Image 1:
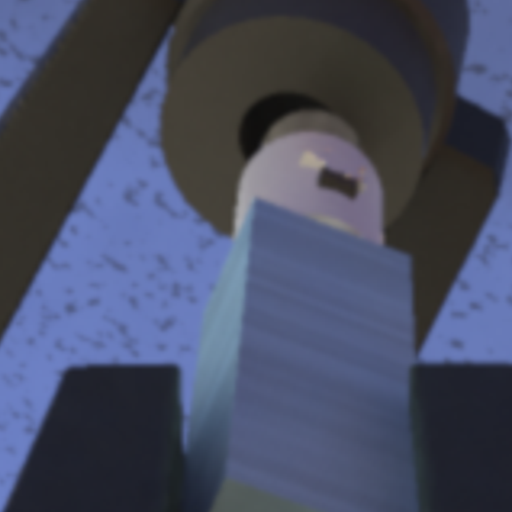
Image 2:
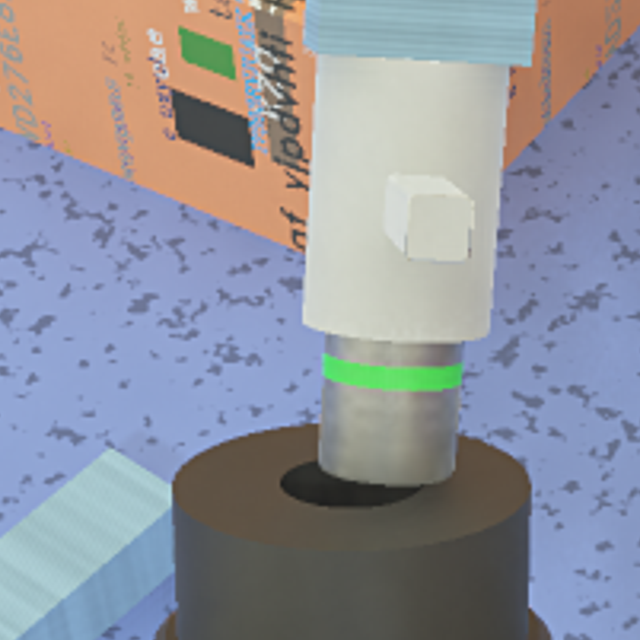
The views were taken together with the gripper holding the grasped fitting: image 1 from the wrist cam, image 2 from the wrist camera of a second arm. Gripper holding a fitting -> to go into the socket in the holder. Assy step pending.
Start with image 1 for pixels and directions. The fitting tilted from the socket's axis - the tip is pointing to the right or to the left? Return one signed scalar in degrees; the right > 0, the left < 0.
-5
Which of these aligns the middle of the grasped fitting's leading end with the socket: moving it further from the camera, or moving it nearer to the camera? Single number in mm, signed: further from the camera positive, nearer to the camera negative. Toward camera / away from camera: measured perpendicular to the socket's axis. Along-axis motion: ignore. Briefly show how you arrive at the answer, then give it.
Image 1: tip at (312, 156), socket at (290, 140)
Image 2: tip at (386, 469), socket at (351, 481)
Let g be the gap along the axis, d the offset away from image 1's camera, and s the offset to the right in image 1
s ≈ 1.9 mm
In image 1 it looks 0.7 mm out along the axis: 0.47 g + 0.88 d - 0.01 s = 0.7
In image 2 it looks 0.7 mm out along the axis: 0.93 g - 0.35 d + 0.07 s = 0.7
Solving: g = 0.8 mm, d = 0.4 mm
Answer: -0.4
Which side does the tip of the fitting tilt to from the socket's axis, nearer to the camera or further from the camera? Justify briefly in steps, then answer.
If it were straight, the fitting would be seen about 28° from end-on
It's seen about 22° from end-on
Its back end leans 28 - 22 = 6° nearer to the camera, so its tip points further from the camera
Answer: further
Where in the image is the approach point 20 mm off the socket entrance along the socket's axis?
(247, 269)
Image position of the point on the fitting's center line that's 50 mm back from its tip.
(296, 485)
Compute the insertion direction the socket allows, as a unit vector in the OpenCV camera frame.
[0.14, -0.51, 0.85]
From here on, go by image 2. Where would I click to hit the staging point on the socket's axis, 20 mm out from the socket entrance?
(348, 130)
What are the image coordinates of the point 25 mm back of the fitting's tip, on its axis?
(416, 14)
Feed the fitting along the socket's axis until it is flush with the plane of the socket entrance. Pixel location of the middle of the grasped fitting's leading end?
(386, 481)
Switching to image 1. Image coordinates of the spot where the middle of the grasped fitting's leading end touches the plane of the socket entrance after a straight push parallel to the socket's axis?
(313, 152)
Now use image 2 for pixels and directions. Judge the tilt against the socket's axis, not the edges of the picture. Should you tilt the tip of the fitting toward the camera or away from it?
away
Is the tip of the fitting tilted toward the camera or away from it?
toward
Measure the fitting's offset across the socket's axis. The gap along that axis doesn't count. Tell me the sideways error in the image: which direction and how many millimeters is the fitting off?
Right, 2.0 mm
